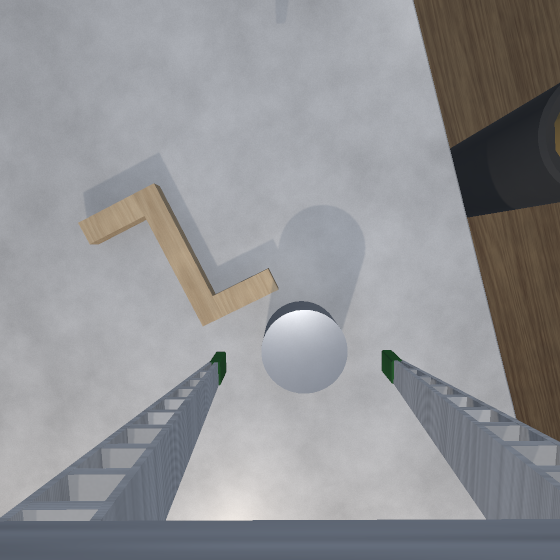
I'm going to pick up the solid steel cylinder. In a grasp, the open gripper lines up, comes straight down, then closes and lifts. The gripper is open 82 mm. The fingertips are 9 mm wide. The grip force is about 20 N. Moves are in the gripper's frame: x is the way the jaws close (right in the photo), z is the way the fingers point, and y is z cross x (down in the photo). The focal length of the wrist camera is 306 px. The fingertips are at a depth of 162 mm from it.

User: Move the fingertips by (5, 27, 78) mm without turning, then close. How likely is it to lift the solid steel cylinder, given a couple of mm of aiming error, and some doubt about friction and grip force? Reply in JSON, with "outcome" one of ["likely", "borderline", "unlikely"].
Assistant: {"outcome": "borderline"}

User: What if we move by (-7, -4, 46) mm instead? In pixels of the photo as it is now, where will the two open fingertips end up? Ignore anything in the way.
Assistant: (227, 330) and (348, 329)

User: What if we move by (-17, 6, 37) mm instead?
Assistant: (211, 349) and (336, 348)
